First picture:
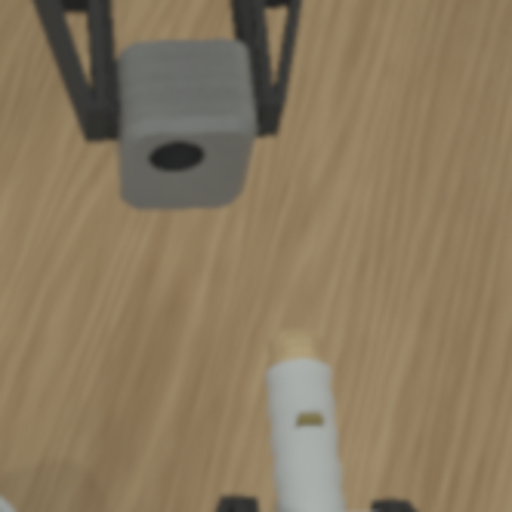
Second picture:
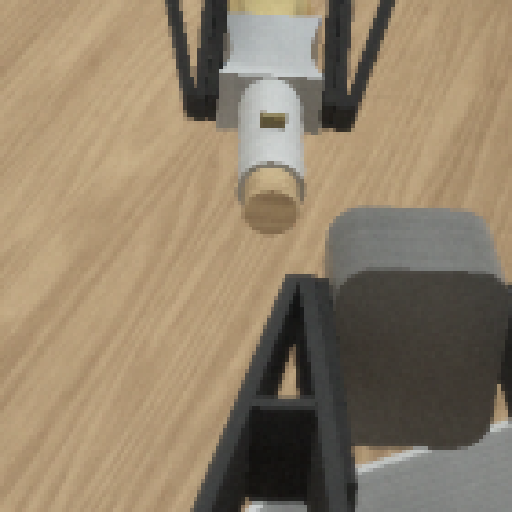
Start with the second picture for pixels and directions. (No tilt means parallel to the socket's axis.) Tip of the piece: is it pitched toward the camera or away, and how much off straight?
Away, 3°
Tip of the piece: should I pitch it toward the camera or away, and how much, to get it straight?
Toward, 3°
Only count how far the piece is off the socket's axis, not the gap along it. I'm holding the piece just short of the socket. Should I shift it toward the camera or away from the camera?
I should shift it toward the camera.
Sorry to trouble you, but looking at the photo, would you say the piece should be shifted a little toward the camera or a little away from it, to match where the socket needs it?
toward
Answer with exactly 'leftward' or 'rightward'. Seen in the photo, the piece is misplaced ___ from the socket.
leftward
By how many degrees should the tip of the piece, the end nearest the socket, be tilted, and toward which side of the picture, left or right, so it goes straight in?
3° to the right
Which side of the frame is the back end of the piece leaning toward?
Right
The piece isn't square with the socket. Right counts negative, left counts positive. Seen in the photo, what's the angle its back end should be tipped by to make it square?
3°
